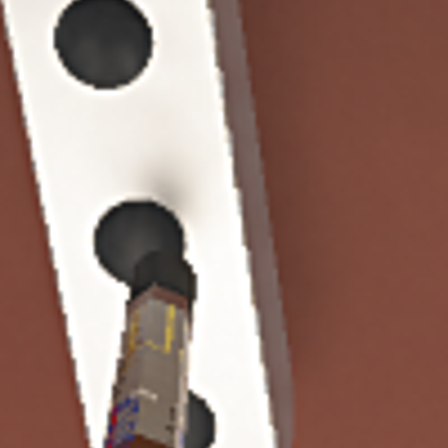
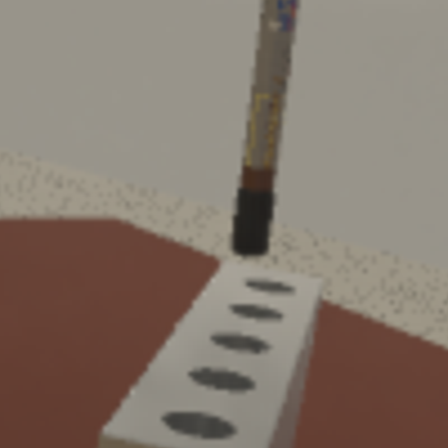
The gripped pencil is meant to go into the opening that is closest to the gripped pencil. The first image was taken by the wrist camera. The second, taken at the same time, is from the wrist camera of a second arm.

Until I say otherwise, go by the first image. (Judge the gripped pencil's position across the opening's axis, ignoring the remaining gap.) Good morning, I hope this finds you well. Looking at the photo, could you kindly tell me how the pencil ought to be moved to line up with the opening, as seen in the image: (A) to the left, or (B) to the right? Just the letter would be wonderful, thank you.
A
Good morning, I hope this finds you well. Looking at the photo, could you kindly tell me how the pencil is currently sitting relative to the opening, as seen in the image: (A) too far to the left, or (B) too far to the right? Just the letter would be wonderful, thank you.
B
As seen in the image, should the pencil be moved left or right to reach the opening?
Left
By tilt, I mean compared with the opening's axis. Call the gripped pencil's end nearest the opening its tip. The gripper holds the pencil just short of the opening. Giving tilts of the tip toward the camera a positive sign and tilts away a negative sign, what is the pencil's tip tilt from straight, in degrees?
-3.9°
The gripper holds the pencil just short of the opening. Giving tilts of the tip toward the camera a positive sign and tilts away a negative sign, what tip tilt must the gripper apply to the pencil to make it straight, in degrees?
+3.9°
